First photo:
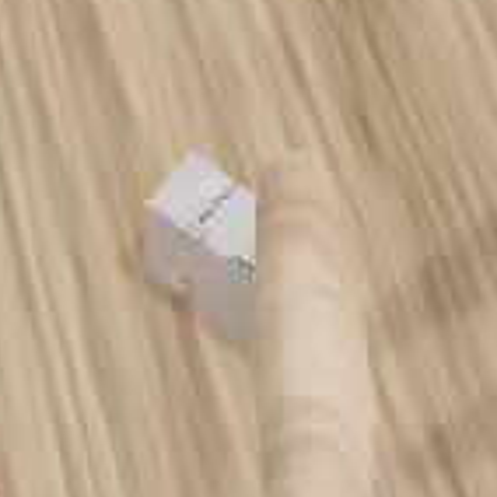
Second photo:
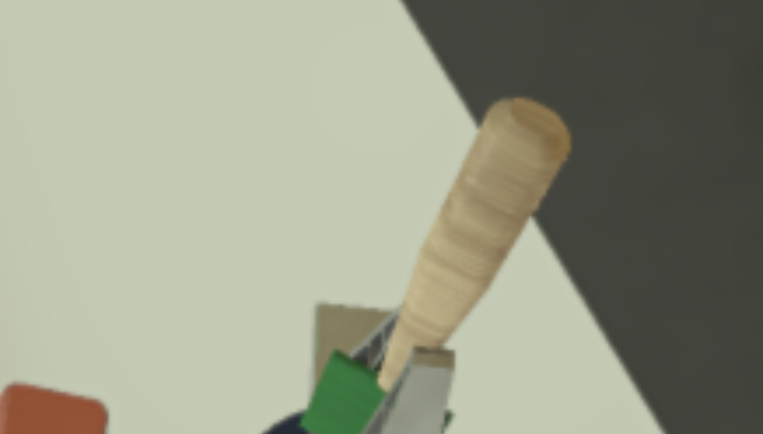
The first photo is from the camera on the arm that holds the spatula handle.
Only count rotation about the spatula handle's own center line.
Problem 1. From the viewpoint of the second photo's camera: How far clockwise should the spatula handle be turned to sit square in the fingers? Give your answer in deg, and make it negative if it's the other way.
-24
